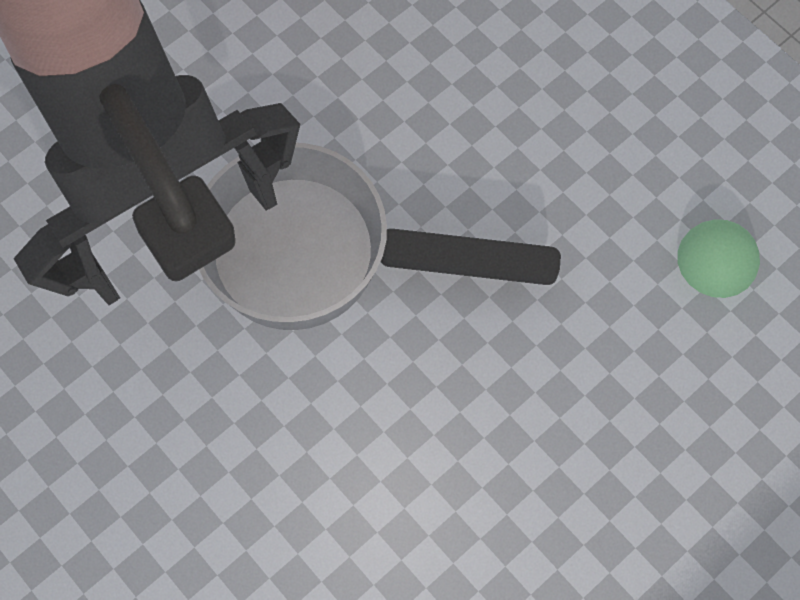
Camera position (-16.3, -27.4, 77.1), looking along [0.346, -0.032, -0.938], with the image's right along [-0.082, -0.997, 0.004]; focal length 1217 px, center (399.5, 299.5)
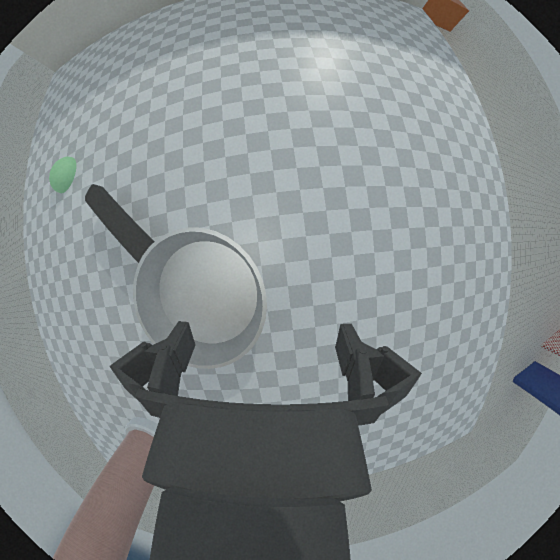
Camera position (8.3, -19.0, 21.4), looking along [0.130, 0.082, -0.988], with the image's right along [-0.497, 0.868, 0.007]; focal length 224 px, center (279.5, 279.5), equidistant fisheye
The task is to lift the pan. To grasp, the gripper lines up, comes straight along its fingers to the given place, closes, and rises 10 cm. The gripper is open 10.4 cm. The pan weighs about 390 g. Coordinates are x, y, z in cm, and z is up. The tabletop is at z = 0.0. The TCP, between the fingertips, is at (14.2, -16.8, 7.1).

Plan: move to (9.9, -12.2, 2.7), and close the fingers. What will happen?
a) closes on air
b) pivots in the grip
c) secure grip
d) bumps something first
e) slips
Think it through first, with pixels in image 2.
Open fingertips: (277, 301) and (388, 299)
Their height above the table: 2.7 cm
Way in: a finger hits the pan at (263, 322).
Answer: d

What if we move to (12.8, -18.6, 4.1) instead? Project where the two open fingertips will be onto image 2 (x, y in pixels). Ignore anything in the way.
(193, 295) and (319, 297)

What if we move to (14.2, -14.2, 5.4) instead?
(228, 342) and (357, 341)
